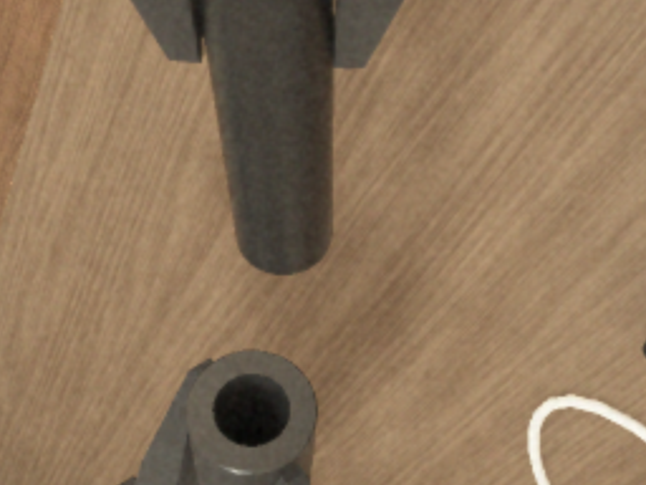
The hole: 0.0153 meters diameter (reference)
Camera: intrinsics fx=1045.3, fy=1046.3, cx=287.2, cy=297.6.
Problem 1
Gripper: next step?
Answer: Tilt the gripped round peg's tail end 3 degrees to the right, pivoting on its leading end. Move the gripped round peg 6.0 mm to the left and 5.6 mm nearer to the camera. Then slide it straight in.
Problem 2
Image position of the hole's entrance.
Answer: (251,409)
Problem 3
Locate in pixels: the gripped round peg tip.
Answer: (284,232)
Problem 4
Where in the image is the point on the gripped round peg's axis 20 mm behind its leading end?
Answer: (278,155)
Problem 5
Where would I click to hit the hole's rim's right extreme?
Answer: (290,408)
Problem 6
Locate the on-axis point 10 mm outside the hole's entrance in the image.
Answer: (250,390)
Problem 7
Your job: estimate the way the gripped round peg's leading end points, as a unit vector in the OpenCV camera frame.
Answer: [0.04, 0.45, 0.89]
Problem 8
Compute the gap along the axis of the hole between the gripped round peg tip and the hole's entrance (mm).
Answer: 57.7
